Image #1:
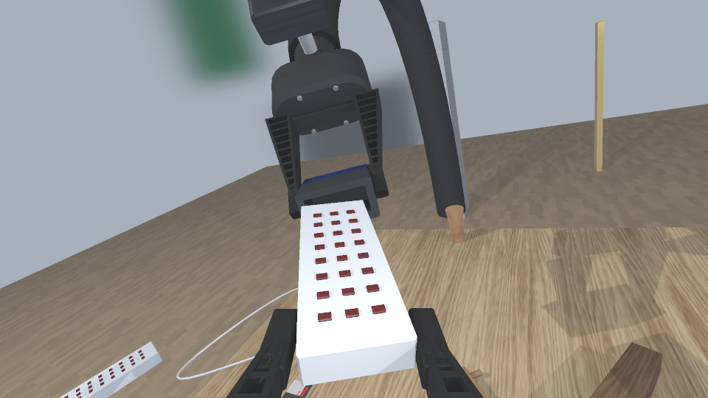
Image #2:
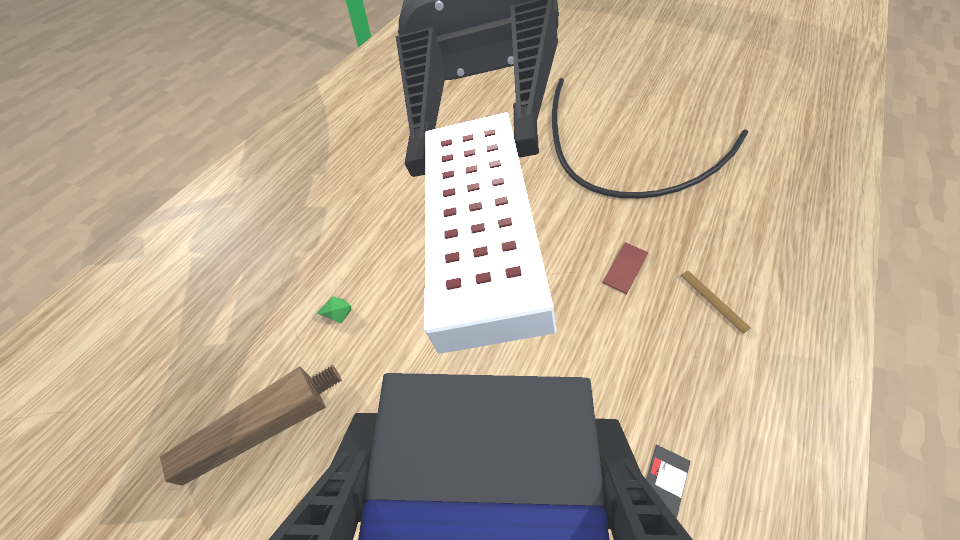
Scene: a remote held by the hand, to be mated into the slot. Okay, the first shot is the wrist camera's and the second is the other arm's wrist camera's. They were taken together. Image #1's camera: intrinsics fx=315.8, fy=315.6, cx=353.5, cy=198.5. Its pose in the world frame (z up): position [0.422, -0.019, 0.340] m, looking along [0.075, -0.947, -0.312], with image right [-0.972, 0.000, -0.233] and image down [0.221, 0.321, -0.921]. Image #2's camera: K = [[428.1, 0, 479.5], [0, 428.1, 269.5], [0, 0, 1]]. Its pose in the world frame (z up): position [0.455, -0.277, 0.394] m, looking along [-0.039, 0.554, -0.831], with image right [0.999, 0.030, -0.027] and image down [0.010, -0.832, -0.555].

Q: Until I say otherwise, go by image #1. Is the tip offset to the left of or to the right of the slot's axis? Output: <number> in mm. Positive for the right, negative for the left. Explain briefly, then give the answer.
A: Tip at x=333, y=212, slot at x=337, y=206
Gap along the axis ≈ 18.6 mm
Pushed straight in, it lands at x=334, y=203
Its miss has a component of 3.5 px to the left
Scale that way ≈ 1.37 px/mm
Offset = 3.5 / 1.37 = 2.6 mm
Answer: -2.6

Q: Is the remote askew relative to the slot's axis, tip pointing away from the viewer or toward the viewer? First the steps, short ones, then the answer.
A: Tip at x=333, y=212
50 mm back along its center line: x=340, y=254
If it were straight, that would be at x=327, y=246
The difference has a component of 6.4 px away from the viewer
At about 1.7 px/mm, that's 6.4 / 1.7 = 3.8 mm
Its tail end leans asin(3.8 / 50) = 4° that way, so its tip points toward the viewer
Answer: Toward

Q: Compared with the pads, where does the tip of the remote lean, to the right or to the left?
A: Left

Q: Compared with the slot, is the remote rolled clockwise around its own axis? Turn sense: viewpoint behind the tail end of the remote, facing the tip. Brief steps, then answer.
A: Across its tip, its midline runs from x=303, y=215 to x=361, y=209
Matched to the slot, that would run from x=305, y=220 to x=360, y=204
So it's rolled about 11° clockwise
Answer: Yes

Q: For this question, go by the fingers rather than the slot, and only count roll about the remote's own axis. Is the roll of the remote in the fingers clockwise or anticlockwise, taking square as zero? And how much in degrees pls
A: 3° anticlockwise

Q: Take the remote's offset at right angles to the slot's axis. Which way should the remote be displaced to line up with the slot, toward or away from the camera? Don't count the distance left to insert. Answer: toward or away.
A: away

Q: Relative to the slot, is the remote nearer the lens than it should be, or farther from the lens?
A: Nearer

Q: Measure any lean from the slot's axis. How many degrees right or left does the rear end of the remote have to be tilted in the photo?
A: 8° left.

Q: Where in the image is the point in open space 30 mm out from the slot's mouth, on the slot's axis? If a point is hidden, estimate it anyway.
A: x=335, y=221

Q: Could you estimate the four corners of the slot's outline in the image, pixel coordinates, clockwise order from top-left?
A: x=303, y=200, x=364, y=185, x=371, y=211, x=311, y=225

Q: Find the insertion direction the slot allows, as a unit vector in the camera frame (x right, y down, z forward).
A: [0.00, -0.31, 0.95]

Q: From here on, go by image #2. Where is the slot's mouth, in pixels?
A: x=486, y=392

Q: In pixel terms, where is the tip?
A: x=492, y=333

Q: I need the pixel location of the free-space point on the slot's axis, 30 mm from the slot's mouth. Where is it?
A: x=487, y=305

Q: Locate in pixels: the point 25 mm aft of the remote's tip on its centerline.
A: x=485, y=274

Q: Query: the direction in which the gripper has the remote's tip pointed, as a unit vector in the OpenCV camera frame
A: [0.08, 0.76, -0.65]

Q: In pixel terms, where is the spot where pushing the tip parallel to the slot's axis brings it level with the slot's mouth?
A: x=492, y=390

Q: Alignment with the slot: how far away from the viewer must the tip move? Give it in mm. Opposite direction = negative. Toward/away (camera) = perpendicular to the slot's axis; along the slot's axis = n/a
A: +2.3

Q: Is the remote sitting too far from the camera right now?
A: No

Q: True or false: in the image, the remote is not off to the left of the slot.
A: True

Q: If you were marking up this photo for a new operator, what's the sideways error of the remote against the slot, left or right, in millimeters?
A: Right, 1.8 mm

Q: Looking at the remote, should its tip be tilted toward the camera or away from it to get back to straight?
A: away

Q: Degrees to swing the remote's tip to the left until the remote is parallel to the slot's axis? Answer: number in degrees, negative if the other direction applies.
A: +6

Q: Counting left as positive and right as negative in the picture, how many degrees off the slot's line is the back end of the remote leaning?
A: 6°
